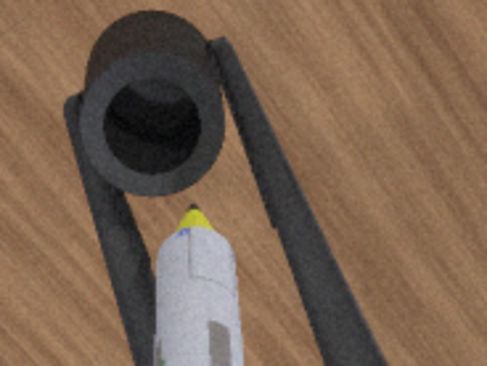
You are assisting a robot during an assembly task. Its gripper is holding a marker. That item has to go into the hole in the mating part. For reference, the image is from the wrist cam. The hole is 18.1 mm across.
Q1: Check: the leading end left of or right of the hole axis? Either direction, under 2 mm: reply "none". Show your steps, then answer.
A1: Leading end at [193, 206], hole at [152, 127]
Gap along the axis ≈ 0.2 mm
Pushed straight in, it lands at [193, 206]
Its miss has a component of 38.3 px right
Scale that way ≈ 5.3 px/mm
Offset = 38.3 / 5.3 = 7.2 mm
Answer: right

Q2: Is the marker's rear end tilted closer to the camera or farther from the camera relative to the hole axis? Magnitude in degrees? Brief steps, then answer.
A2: Leading end at [193, 206]
50 mm back along its center line: [198, 337]
If it were straight, that would be at [201, 317]
The difference has a component of 19.6 px farther from the camera
At about 5.67 px/mm, that's 19.6 / 5.67 = 3.5 mm
Its rear end leans asin(3.5 / 50) = 4° that way, so its leading end points closer to the camera
Answer: 4 deg farther

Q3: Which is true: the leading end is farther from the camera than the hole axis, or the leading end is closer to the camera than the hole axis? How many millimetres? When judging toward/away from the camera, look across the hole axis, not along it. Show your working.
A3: Leading end at [193, 206], hole at [152, 127]
Gap along the axis ≈ 0.2 mm
Pushed straight in, it lands at [193, 206]
Its miss has a component of 80.6 px farther from the camera
Scale that way ≈ 5.17 px/mm
Offset = 80.6 / 5.17 = 15.6 mm
Answer: 15.6 mm farther
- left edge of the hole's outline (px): [103, 128]
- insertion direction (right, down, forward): [-0.02, -0.53, 0.84]
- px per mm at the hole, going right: 5.4
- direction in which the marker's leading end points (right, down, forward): [-0.01, -0.59, 0.81]
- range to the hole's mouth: 25.6 cm
